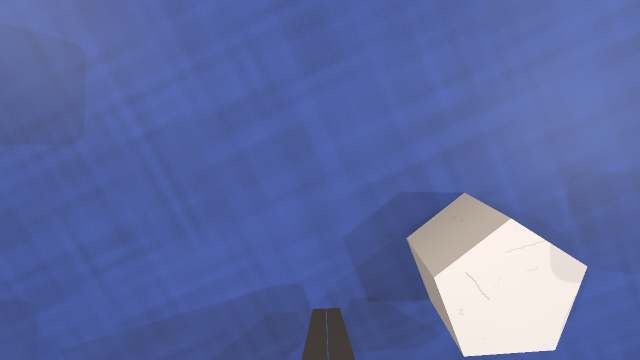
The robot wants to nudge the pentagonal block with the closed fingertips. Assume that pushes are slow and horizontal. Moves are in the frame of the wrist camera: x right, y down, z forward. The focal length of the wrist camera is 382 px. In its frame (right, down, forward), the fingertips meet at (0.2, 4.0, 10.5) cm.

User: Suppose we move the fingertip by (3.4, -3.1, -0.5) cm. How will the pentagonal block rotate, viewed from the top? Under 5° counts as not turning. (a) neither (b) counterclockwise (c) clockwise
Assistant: c
